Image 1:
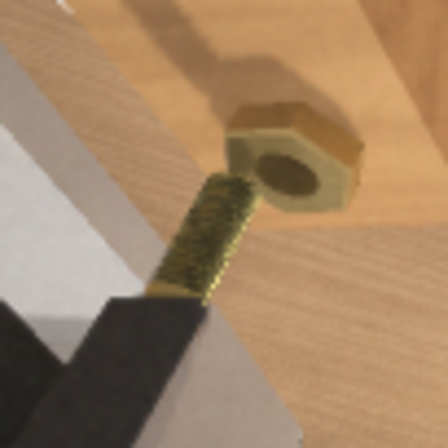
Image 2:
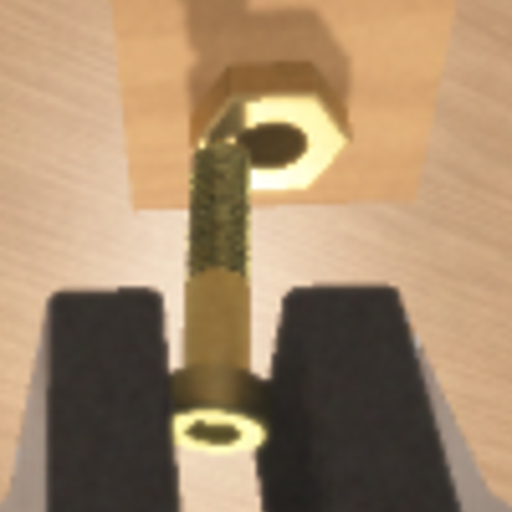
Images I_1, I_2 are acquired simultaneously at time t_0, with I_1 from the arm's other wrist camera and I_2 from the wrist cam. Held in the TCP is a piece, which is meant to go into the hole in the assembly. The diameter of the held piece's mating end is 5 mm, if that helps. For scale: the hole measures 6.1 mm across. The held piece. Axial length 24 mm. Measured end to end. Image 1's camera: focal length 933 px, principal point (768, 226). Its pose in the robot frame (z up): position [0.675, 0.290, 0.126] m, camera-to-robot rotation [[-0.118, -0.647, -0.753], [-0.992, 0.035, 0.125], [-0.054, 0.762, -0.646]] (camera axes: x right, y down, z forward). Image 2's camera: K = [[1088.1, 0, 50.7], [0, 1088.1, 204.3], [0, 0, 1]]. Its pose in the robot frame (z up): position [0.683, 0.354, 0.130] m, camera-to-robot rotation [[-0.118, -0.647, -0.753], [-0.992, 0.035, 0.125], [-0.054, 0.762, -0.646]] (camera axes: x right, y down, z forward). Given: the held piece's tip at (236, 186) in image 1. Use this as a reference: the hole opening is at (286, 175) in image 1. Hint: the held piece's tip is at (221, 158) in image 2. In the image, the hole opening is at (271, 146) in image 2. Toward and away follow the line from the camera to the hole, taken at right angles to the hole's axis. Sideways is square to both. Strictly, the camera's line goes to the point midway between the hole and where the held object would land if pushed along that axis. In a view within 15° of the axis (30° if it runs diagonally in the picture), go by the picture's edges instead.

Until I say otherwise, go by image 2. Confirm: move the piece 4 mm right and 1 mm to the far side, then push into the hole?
No. Tilt the piece's tail end 4.3° right and 4.9° to the near side, pivoting on its tip. Then make that move, and push it straight in.
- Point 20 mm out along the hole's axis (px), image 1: (191, 354)
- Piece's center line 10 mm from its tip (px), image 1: (187, 276)
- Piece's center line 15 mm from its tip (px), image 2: (216, 320)
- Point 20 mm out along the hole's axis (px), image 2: (292, 353)
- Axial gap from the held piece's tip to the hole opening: 2 mm
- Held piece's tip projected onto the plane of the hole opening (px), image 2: (220, 144)
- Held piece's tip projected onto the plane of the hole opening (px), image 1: (243, 173)
